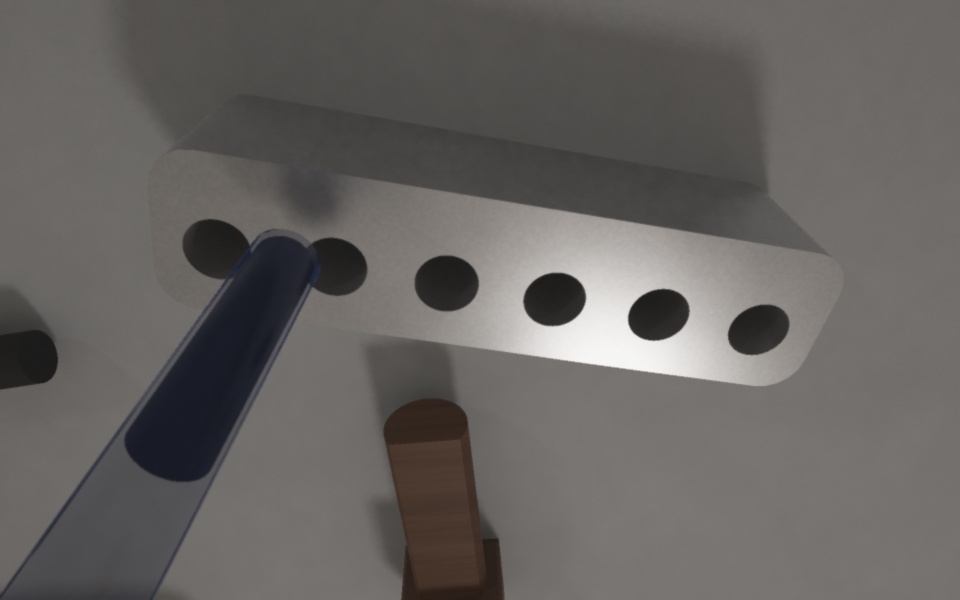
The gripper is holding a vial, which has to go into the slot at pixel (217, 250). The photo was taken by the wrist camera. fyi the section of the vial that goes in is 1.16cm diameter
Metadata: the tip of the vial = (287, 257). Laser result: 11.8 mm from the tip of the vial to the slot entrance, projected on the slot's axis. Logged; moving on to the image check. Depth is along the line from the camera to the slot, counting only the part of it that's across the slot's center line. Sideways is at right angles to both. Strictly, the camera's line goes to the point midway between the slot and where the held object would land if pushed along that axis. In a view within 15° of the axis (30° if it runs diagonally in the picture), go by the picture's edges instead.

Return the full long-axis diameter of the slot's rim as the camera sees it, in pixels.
72 px

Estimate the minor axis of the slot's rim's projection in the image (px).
57 px

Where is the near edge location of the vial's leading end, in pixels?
(301, 234)

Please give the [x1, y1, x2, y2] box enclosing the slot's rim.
[182, 219, 251, 279]

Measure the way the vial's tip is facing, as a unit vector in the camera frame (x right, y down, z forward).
[0.07, -0.57, 0.82]

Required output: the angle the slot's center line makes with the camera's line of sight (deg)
33 deg

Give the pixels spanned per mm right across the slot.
5.9

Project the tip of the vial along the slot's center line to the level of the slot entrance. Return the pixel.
(301, 227)

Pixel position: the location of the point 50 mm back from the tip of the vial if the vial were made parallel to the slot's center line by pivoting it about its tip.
(178, 484)

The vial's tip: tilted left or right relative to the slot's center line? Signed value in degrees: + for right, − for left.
3

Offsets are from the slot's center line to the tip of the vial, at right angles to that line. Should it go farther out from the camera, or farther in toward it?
Farther out from the camera, 12.7 mm.

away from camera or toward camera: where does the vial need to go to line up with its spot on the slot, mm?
away from camera, 12.7 mm

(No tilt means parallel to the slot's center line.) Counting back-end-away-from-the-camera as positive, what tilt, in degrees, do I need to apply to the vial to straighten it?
-5 degrees

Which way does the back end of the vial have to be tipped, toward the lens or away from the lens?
Toward the lens
